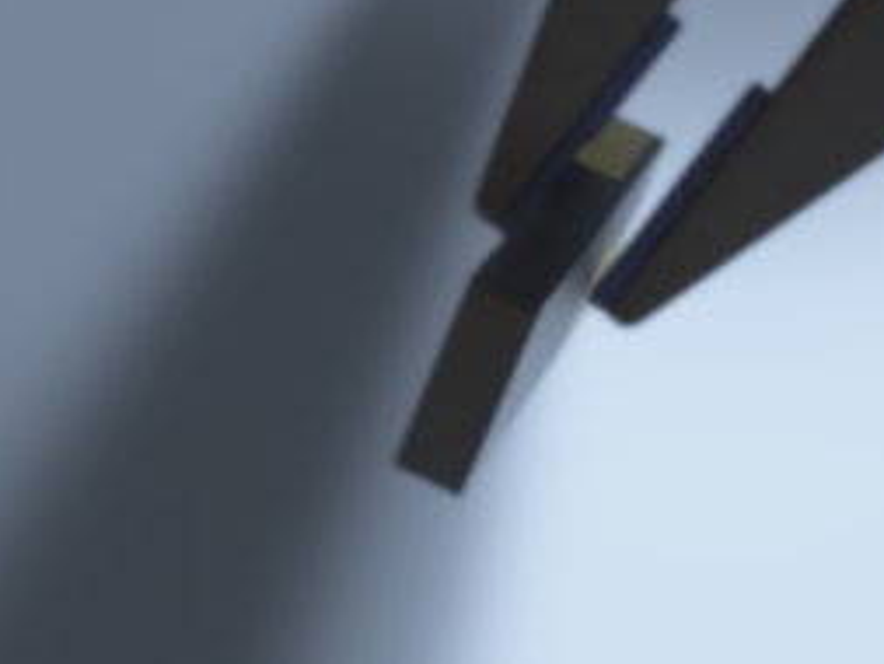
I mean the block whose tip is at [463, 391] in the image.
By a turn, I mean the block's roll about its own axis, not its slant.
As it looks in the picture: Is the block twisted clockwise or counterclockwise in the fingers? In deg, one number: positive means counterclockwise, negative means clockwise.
14
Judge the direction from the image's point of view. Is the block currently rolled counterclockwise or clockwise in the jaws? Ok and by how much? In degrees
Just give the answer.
Counterclockwise, 14°
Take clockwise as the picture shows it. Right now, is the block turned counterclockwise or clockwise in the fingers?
Counterclockwise
